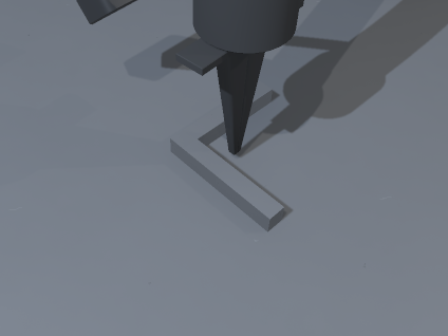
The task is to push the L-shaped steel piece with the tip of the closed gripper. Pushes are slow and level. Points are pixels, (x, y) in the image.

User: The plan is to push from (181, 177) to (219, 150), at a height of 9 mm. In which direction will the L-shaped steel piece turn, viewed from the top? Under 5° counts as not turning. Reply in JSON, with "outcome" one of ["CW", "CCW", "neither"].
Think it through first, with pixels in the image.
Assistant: In the image, it goes mostly right.
The center of mass is at (226, 147).
The push's line passes through the center of mass.
Pushing right, through the center of mass, slides it with almost no turn.
Answer: {"outcome": "neither"}
